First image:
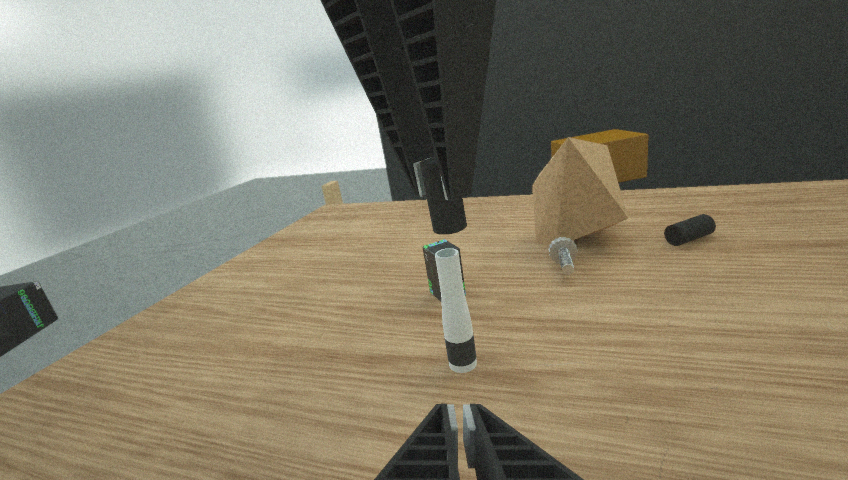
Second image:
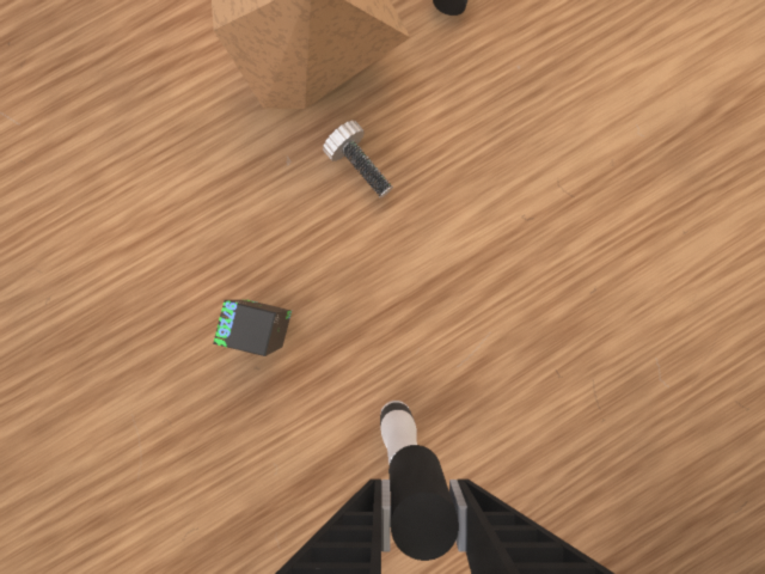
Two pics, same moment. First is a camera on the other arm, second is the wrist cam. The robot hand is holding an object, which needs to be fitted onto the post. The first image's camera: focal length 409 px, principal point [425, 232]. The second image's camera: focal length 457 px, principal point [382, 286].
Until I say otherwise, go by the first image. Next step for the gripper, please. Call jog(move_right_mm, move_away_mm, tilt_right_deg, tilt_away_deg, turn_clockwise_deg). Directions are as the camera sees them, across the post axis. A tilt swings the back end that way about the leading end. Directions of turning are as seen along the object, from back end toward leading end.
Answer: jog(-3.2, -0.5, 2, 0, 0)
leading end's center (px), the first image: [450, 228]
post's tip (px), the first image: [446, 252]
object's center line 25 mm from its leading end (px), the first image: [440, 174]
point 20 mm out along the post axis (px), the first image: [440, 211]
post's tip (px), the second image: [406, 466]
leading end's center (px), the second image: [414, 470]
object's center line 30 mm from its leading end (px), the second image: [424, 523]
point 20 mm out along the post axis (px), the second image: [412, 492]
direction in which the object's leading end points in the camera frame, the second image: [0.00, 0.00, 1.00]
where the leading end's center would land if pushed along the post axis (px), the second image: [411, 457]
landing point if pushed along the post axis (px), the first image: [453, 251]
